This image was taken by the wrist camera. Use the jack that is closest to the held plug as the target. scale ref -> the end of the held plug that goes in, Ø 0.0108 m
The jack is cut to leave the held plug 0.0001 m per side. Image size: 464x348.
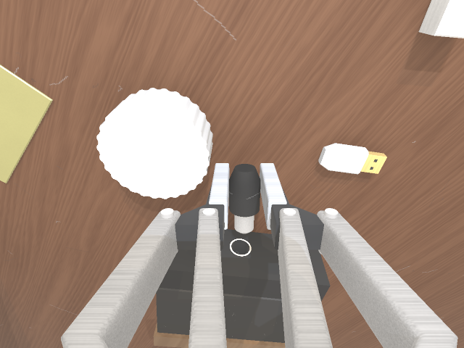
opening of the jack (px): (240, 247)
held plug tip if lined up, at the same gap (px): (244, 231)
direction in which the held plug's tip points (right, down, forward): [0.00, 0.92, 0.40]
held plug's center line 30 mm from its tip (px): (244, 182)
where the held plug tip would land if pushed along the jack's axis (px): (240, 245)
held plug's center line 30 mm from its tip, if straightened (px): (253, 188)

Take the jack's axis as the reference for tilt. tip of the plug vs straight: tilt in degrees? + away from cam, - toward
-8°

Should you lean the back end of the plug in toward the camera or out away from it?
toward
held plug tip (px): (244, 229)
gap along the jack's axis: 13.7 mm
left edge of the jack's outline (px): (231, 244)

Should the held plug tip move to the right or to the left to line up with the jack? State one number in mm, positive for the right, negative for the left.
0.3

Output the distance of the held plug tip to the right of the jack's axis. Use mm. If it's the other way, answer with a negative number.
-0.3

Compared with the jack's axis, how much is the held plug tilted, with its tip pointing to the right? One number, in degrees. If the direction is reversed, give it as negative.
10

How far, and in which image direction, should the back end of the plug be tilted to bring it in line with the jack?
10° to the right
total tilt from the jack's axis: 13°
